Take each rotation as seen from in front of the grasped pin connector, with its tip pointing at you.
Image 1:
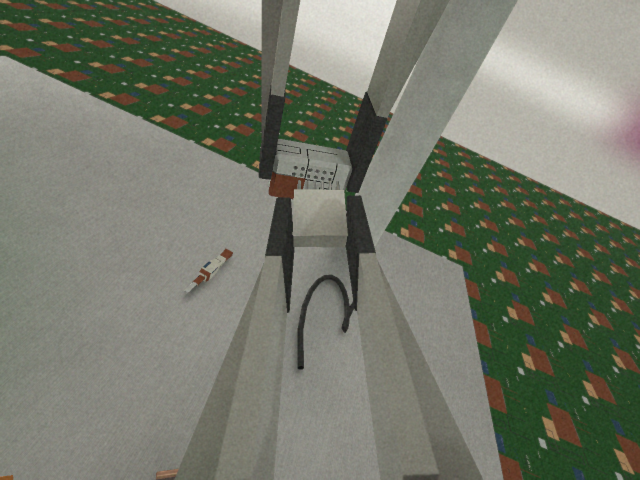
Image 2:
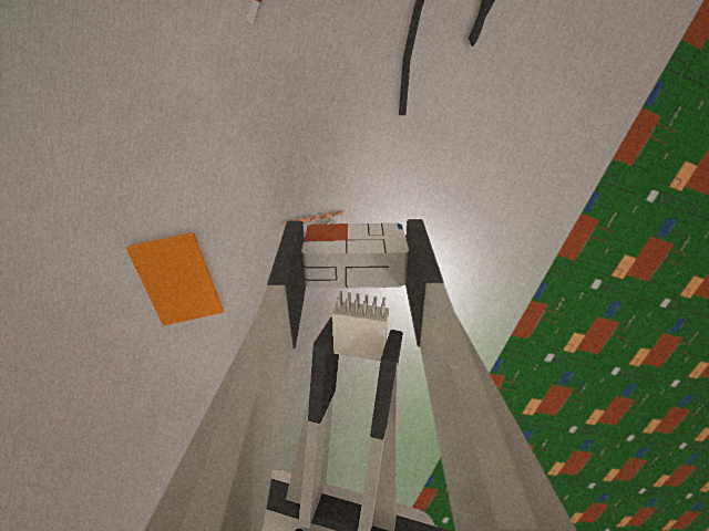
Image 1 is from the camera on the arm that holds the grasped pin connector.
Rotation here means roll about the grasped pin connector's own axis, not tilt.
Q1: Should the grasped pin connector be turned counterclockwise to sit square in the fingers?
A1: no
